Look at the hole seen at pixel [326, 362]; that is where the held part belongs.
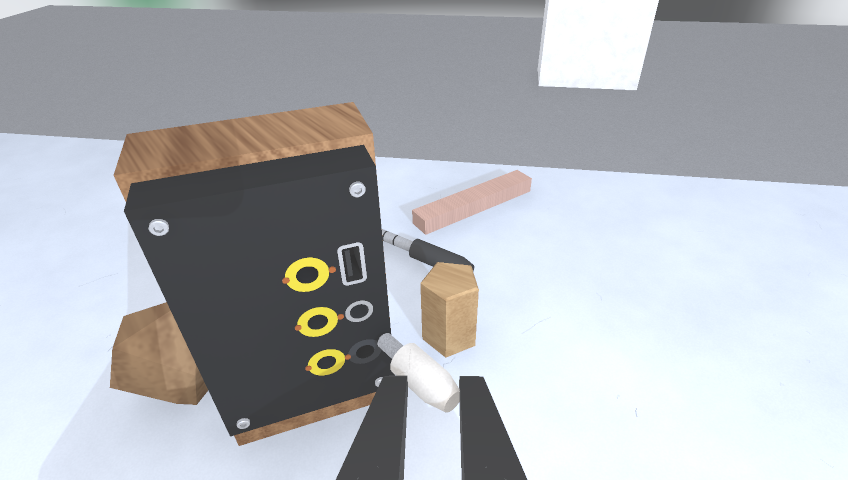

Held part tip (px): (382, 338)
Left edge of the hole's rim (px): (317, 365)
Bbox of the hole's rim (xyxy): [317, 355, 336, 369]
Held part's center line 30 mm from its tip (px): (445, 395)
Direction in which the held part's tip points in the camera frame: [-0.68, -0.43, 0.59]
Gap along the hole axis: 0.9 mm
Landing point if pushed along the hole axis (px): (381, 336)
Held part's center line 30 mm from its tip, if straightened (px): (410, 414)
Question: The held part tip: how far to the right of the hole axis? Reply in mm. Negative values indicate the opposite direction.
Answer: 19.4
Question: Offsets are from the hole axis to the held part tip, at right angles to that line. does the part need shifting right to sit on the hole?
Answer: no
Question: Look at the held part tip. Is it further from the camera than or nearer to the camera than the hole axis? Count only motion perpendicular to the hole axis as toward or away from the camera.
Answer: Nearer
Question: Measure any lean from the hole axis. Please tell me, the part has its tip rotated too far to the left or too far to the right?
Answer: Too far to the left.
